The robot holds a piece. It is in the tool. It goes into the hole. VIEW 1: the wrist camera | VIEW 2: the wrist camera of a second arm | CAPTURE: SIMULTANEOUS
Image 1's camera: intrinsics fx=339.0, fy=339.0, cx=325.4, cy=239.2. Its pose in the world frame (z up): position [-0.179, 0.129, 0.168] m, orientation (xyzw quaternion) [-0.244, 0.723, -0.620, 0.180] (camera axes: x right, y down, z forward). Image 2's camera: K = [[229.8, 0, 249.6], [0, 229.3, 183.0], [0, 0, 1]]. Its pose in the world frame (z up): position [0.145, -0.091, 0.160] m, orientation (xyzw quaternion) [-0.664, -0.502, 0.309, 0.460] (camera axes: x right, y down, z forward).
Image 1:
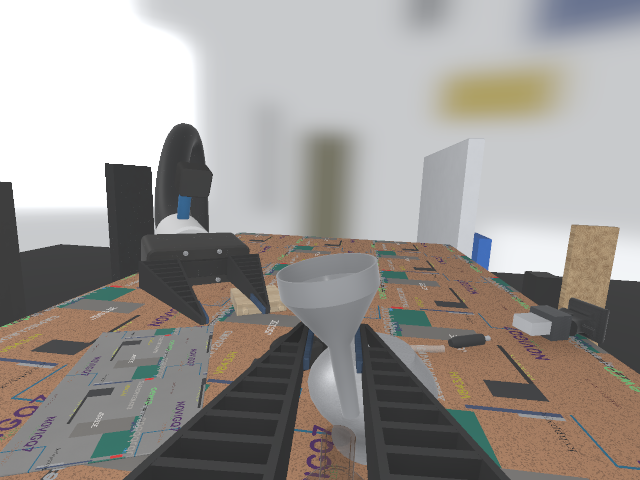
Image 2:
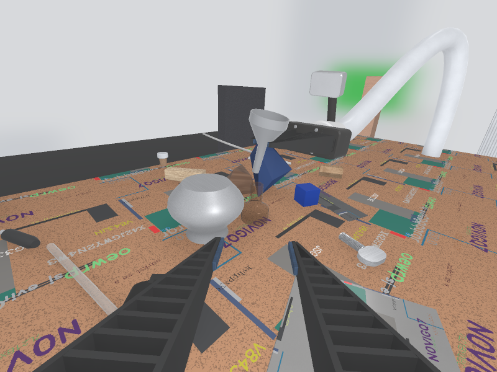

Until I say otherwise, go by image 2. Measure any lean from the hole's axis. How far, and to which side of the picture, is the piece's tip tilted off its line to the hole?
10° to the left
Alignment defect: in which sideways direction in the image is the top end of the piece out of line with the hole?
Right
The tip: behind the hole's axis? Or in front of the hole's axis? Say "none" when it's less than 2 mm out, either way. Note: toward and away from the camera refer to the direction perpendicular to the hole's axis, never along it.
behind
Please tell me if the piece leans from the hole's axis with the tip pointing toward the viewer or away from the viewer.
away
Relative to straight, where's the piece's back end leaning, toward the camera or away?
It's leaning toward the camera.
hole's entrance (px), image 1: (338, 436)
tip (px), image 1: (350, 412)
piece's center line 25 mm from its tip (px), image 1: (342, 364)
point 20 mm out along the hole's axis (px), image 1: (340, 398)
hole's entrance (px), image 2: (256, 184)
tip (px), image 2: (255, 171)
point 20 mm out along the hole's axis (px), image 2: (257, 169)
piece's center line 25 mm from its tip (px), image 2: (260, 153)
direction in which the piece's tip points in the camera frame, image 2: [-0.22, 0.85, 0.48]
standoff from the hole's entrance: 15 mm
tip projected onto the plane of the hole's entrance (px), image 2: (254, 182)
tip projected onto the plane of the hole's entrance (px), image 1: (349, 440)
